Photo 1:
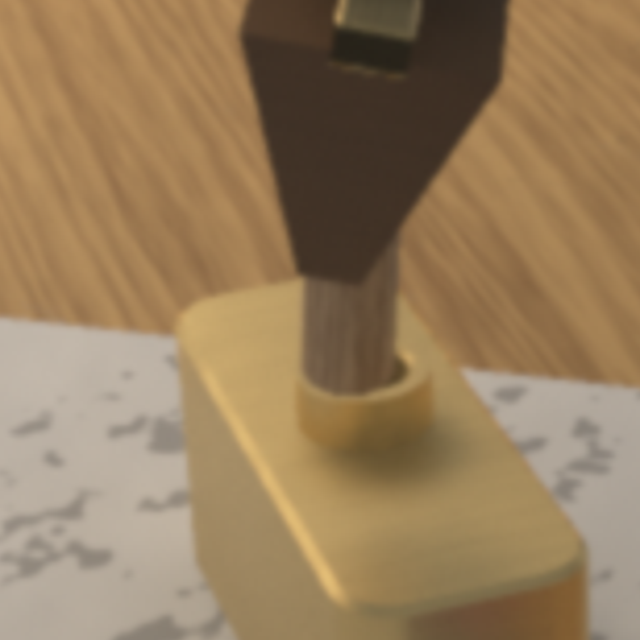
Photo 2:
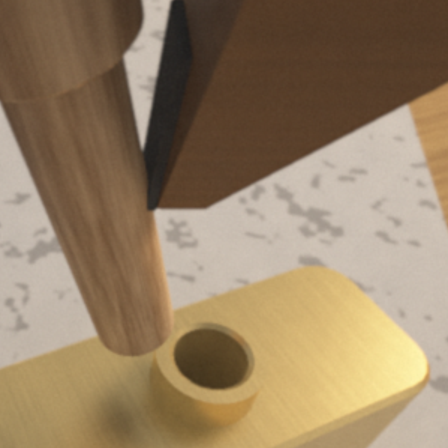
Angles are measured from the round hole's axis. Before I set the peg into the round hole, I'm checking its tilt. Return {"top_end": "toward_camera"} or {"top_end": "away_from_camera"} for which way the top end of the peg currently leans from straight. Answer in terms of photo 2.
{"top_end": "toward_camera"}
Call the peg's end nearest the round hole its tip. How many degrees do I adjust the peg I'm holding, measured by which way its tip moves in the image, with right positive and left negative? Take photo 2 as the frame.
-13°
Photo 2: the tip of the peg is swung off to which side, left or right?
right
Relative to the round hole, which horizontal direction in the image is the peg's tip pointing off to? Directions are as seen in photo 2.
Right
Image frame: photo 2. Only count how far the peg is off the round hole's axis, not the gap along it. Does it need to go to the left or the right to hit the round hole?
right
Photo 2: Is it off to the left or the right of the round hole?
left
